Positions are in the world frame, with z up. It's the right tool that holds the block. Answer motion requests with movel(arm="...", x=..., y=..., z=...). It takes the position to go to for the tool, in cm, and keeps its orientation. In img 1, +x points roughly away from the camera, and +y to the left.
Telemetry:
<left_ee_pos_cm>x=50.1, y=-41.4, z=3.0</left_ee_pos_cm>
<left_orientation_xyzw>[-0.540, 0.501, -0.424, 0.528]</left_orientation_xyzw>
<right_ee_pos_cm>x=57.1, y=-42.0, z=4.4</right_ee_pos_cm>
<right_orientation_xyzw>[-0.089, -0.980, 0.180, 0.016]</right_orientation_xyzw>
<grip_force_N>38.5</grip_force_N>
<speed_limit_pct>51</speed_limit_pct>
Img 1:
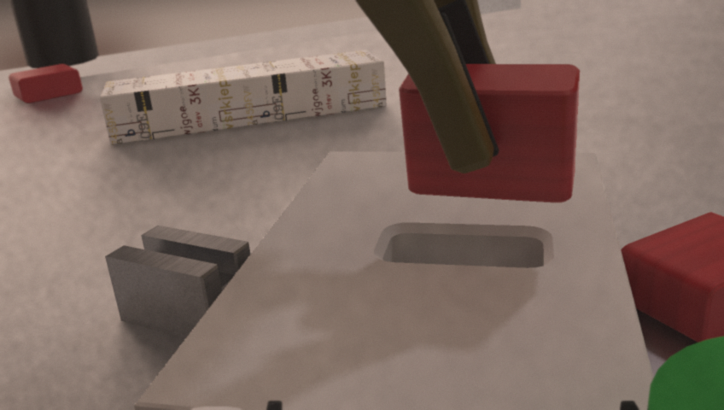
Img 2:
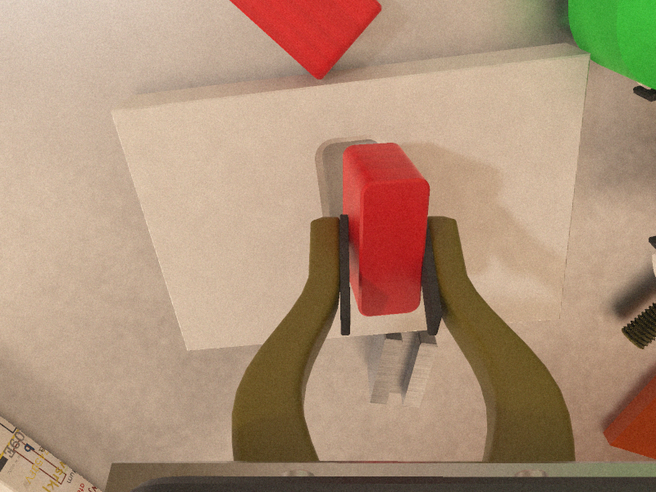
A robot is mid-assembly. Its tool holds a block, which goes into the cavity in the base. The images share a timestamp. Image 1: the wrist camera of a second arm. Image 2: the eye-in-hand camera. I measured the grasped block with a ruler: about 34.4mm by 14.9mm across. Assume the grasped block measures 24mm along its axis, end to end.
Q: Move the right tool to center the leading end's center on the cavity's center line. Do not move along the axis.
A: movel(arm="right", x=57.5, y=-41.4, z=4.4)

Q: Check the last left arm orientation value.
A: [-0.540, 0.501, -0.424, 0.528]

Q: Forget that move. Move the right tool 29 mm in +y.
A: movel(arm="right", x=57.1, y=-39.1, z=4.4)
